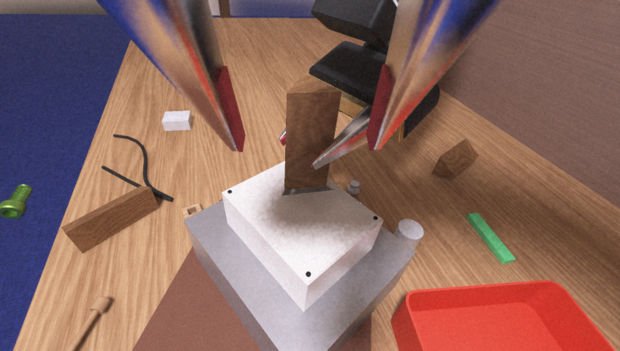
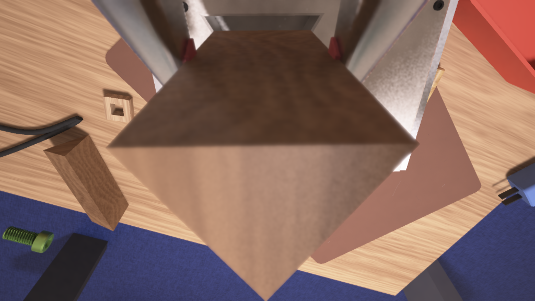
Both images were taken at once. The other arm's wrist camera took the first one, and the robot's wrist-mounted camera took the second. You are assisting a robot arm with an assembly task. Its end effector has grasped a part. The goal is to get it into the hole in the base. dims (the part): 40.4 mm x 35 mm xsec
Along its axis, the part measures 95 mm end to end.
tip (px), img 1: (303, 179)
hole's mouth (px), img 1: (304, 181)
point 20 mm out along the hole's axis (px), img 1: (305, 166)
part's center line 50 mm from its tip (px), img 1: (306, 136)
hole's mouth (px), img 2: (262, 50)
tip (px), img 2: (262, 58)
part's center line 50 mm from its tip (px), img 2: (263, 101)
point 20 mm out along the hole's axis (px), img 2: (262, 62)
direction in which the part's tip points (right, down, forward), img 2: [-0.02, -0.52, 0.85]
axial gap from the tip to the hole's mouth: 5 mm
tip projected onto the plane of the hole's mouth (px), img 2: (262, 56)
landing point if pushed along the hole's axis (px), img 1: (302, 182)

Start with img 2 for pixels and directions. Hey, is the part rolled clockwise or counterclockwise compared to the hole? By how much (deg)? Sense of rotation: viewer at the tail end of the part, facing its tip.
0 degrees

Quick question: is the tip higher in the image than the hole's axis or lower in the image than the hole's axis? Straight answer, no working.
lower

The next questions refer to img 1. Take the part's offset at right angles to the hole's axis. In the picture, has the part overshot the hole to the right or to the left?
It has overshot to the left.

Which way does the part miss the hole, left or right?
left
